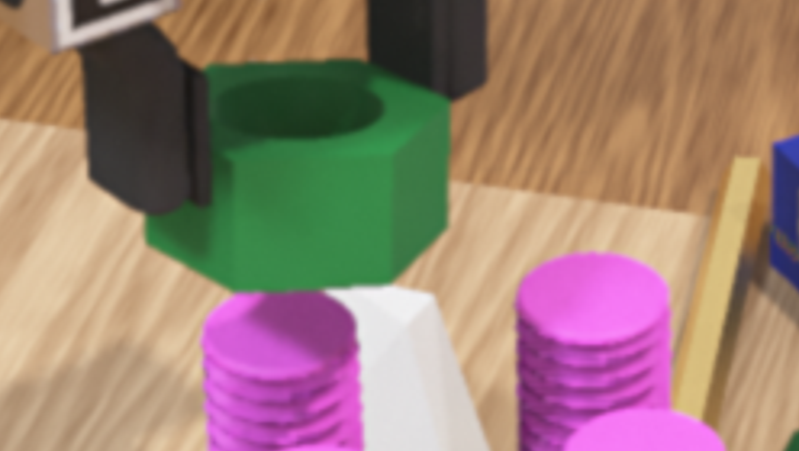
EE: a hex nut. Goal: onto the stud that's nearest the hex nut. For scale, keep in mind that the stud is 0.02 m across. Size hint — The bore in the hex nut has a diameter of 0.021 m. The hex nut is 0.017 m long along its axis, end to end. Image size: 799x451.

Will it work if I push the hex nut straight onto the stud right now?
Not yet. Swing the hex nut's top 3° left and 10° closer to the camera, pivoting on its leading end. Shift the hex nut 2.7 mm left and 3.7 mm farther from the camera. Then guide it straight on.
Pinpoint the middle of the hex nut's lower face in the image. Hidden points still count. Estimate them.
(297,238)
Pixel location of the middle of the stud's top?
(279,326)
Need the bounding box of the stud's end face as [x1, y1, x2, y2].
[206, 285, 353, 369]
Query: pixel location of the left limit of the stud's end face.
(206,330)
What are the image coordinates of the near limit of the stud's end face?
(281,368)
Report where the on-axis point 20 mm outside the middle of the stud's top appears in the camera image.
(272,190)
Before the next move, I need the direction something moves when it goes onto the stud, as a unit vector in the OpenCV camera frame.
[0.00, 0.87, 0.49]
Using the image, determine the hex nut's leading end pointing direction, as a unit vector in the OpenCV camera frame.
[-0.03, 0.95, 0.32]
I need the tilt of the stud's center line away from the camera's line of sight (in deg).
55°
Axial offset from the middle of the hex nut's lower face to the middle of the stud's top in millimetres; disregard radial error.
15.3 mm
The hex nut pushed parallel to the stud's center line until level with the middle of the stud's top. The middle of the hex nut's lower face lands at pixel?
(302,342)
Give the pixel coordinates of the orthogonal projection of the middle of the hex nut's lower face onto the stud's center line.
(274,222)
